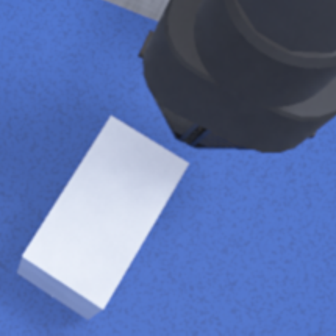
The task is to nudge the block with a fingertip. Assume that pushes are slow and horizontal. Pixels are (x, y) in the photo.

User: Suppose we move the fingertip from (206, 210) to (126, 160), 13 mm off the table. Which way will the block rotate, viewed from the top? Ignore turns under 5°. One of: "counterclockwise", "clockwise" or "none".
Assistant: counterclockwise
